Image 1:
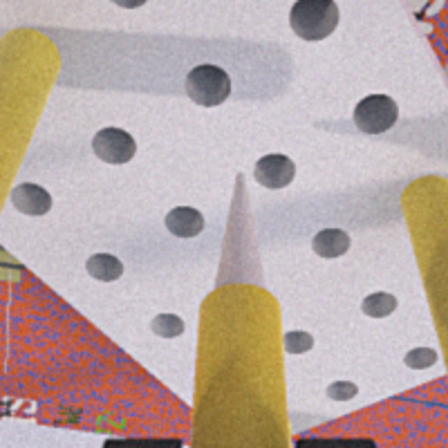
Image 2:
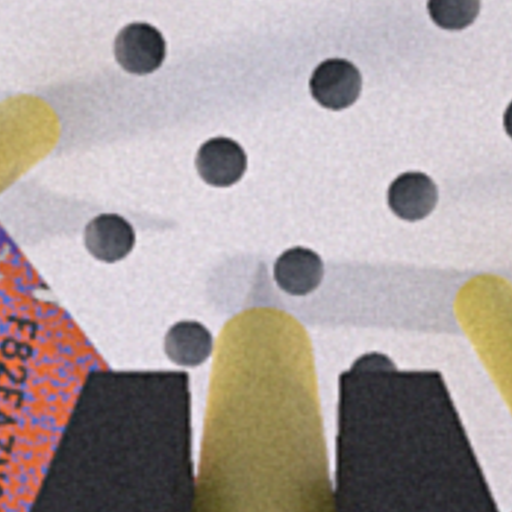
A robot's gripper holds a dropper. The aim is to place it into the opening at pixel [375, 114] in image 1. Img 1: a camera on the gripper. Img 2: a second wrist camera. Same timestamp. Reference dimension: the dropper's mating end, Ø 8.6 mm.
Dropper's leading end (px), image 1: (240, 176)
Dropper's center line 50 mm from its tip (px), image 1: (239, 401)
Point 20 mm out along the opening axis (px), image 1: (391, 171)
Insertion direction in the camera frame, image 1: [0.00, -0.66, 0.75]
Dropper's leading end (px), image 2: (262, 267)
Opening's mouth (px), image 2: (109, 238)
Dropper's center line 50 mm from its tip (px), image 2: (263, 414)
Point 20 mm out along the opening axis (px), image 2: (88, 272)
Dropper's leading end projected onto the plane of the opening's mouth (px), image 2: (262, 232)
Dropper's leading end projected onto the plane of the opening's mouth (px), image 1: (240, 118)

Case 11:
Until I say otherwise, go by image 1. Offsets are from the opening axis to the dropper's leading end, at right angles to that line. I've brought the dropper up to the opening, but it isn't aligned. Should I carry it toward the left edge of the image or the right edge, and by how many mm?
The right edge, 26.4 mm

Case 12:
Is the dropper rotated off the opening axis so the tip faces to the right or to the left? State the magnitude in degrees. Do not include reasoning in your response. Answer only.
0°

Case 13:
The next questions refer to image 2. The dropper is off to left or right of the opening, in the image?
Right

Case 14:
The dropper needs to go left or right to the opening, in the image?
Left
